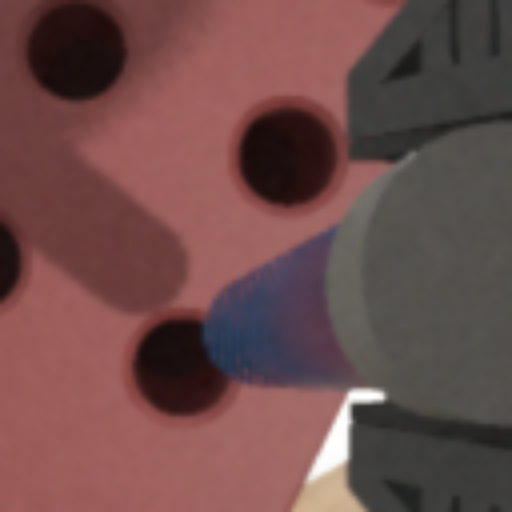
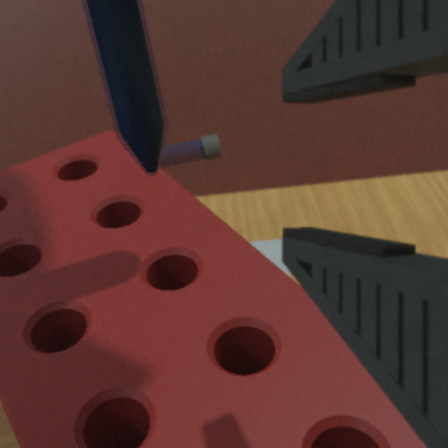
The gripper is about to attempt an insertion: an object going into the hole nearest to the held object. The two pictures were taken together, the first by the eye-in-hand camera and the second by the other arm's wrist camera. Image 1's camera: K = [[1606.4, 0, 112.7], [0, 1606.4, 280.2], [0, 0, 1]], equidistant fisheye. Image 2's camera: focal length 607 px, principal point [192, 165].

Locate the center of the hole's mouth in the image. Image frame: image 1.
[182, 368]
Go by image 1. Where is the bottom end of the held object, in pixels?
[248, 333]
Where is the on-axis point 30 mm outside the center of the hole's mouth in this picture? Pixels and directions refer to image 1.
[192, 395]
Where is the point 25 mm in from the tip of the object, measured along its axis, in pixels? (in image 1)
[277, 326]
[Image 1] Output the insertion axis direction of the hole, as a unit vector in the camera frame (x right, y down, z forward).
[0.01, -0.04, 1.00]
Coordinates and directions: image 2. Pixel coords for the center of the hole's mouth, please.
[171, 268]
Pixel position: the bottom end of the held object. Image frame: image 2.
[152, 173]
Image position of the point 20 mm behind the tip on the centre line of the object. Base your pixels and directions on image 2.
[134, 96]
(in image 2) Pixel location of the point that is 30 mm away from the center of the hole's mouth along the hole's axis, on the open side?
[154, 168]
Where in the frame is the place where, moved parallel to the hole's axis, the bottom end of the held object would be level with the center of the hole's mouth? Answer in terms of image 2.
[165, 245]
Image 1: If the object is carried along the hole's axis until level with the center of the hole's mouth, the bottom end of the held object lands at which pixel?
[234, 319]
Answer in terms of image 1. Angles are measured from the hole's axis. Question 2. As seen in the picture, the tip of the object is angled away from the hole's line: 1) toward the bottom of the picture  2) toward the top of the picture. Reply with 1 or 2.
1
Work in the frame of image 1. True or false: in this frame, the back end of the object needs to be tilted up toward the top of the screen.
False
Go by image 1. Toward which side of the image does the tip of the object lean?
Left
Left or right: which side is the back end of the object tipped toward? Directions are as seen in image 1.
Right
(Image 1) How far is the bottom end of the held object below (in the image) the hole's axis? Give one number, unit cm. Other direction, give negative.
-0.63
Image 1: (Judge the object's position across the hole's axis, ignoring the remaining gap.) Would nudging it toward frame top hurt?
Yes
